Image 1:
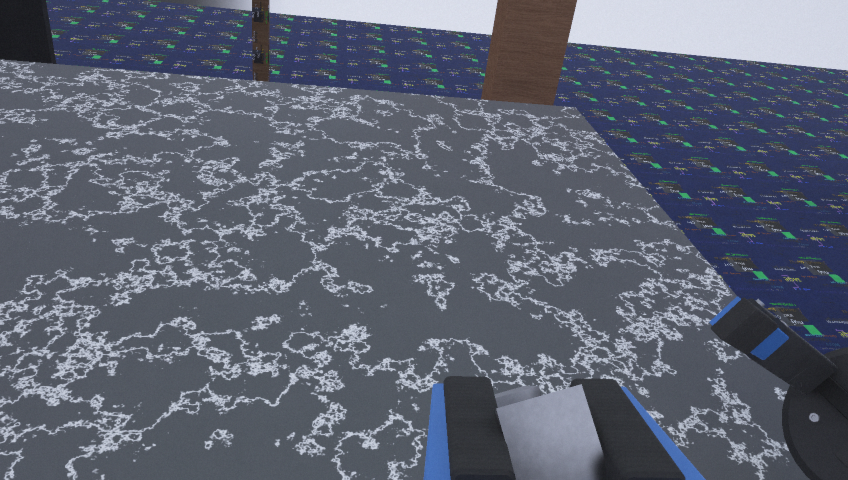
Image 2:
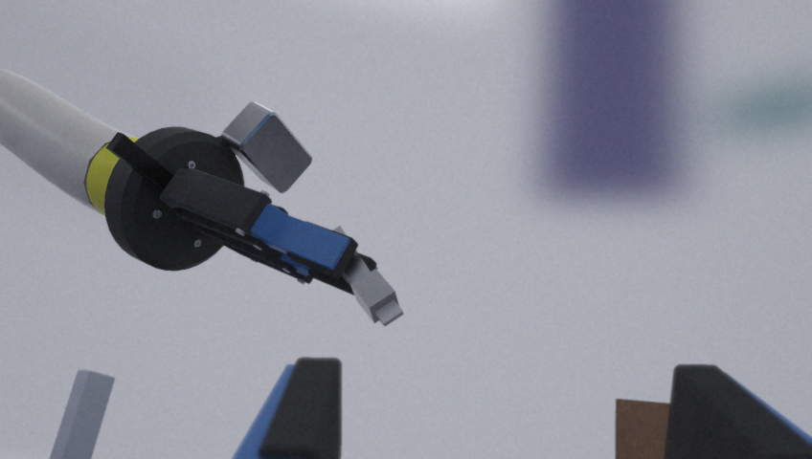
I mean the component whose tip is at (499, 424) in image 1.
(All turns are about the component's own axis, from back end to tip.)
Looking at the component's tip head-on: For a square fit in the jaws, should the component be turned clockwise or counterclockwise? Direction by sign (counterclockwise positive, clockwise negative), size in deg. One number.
16.3

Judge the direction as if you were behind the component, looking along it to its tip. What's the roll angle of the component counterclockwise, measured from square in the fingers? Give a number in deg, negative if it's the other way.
16.3

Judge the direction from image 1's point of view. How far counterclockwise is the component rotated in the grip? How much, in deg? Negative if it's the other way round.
16.3

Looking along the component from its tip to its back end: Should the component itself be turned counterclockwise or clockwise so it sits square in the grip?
Counterclockwise
